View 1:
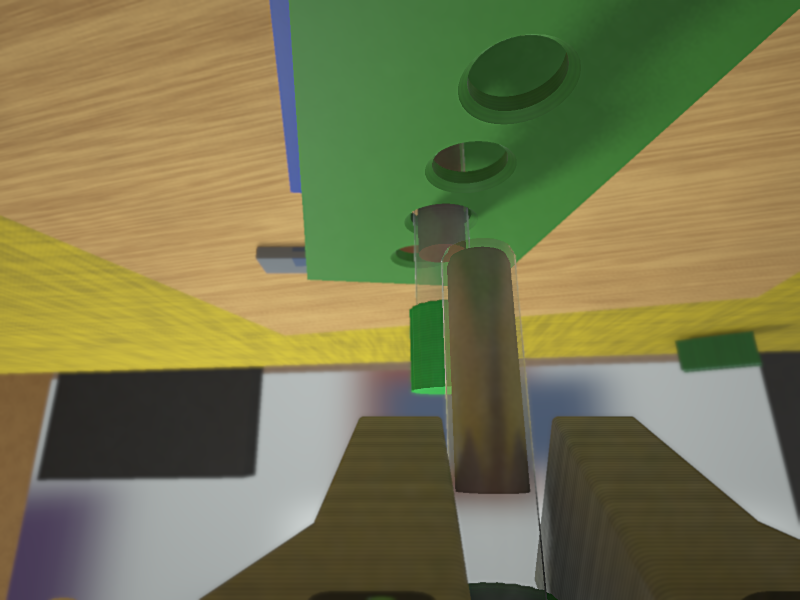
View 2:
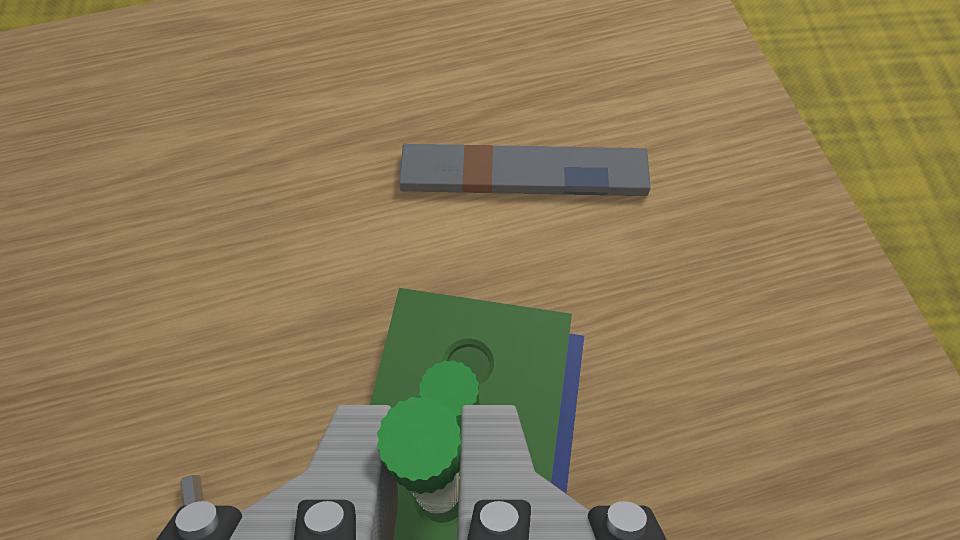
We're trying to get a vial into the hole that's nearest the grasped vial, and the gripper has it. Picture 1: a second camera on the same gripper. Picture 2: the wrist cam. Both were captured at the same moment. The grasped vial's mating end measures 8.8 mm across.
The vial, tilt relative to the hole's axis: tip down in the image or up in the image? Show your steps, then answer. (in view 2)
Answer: Tip at (438, 490)
30 mm back along its center line: (427, 462)
If it were straight, that would be at (424, 454)
The difference has a component of 7.4 px down in the image
At about 6.59 px/mm, that's 7.4 / 6.59 = 1.1 mm
Its back end leans asin(1.1 / 30) = 2° that way, so its tip points up in the image
So: Up

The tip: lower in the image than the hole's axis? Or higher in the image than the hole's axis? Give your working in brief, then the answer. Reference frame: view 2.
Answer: Tip at (438, 490), hole at (442, 497)
Gap along the axis ≈ 12.0 mm
Pushed straight in, it lands at (442, 500)
Its miss has a component of 3.6 px down in the image
Scale that way ≈ 5.02 px/mm
Offset = 3.6 / 5.02 = 0.7 mm
So: Lower

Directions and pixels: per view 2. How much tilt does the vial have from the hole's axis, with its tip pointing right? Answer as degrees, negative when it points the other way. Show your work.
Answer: Tip at (438, 490)
30 mm back along its center line: (427, 462)
If it were straight, that would be at (424, 454)
The difference has a component of 3.2 px right
At about 6.51 px/mm, that's 3.2 / 6.51 = 0.5 mm
Its back end leans asin(0.5 / 30) = 1° that way, so its tip points left
So: -1
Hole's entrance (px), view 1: (470, 169)
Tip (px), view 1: (477, 253)
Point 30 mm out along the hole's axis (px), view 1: (487, 406)
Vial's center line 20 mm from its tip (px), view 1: (488, 424)
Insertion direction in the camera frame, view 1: [-0.02, -0.96, 0.30]
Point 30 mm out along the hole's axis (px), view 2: (431, 466)
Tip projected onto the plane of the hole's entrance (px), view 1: (471, 166)
